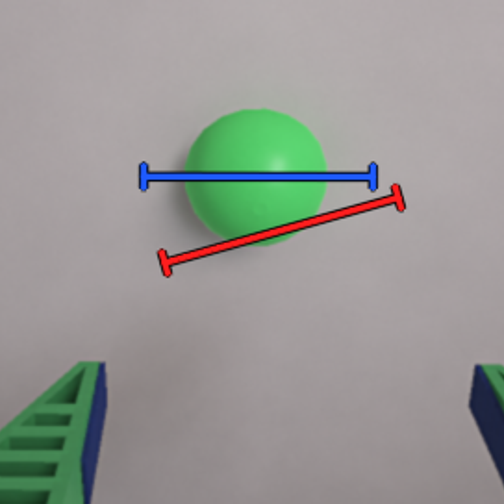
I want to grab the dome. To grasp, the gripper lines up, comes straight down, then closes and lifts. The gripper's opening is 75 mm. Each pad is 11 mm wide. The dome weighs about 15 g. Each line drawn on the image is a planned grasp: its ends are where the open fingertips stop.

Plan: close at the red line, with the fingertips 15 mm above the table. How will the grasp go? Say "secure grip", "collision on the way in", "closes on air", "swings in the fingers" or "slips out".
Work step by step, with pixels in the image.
Open fingertips: (164, 262) and (398, 197)
Way in: clear.
The fingers overlap it by 6 mm from their tips.
They meet a corner or a slope.
That's too steep for friction to hold.
Answer: slips out
